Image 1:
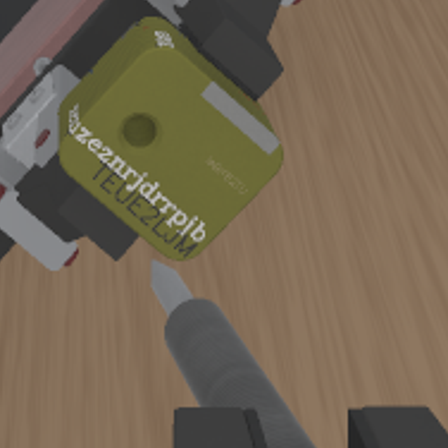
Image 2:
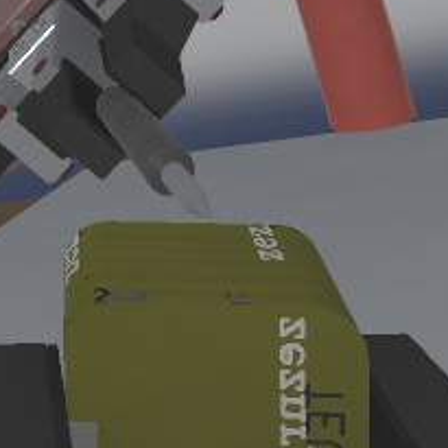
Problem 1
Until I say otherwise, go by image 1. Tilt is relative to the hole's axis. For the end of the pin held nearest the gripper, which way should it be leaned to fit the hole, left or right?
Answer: left
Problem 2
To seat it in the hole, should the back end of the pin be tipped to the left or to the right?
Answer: left
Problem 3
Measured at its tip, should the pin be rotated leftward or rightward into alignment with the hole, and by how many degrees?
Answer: Rightward, 11°
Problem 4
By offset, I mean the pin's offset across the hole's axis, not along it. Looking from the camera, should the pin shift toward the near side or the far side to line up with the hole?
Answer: Near side
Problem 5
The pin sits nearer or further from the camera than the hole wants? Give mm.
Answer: Further, 7 mm.
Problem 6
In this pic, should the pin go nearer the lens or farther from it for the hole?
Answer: Nearer
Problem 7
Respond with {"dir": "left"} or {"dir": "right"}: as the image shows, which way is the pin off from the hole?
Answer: {"dir": "left"}
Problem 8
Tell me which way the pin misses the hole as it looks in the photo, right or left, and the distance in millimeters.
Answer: Left, 2 millimeters
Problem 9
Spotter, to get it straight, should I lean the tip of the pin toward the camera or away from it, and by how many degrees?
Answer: Toward the camera, 3°
